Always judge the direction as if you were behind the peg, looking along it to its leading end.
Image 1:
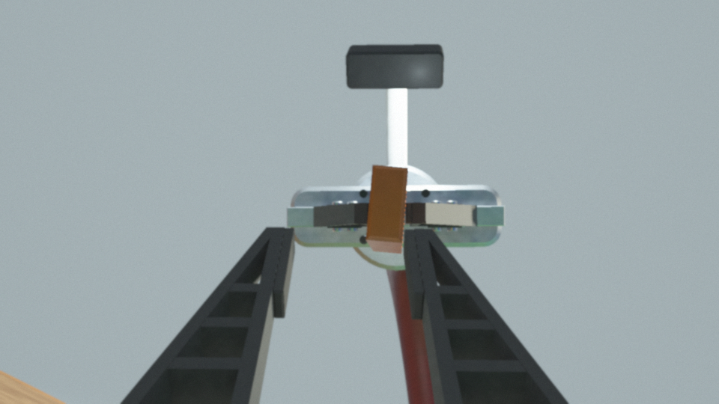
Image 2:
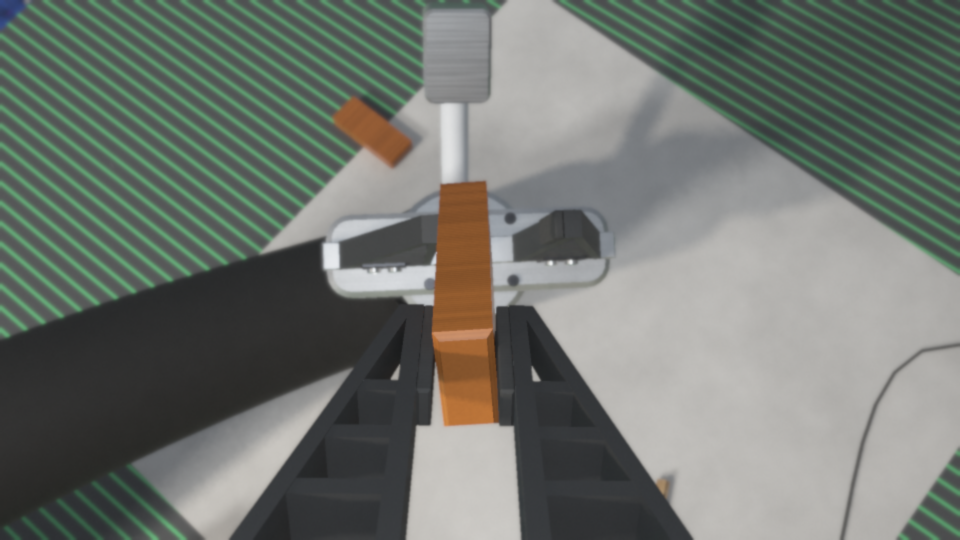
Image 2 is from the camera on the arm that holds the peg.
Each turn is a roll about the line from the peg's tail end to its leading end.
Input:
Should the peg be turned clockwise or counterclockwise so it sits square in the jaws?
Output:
clockwise
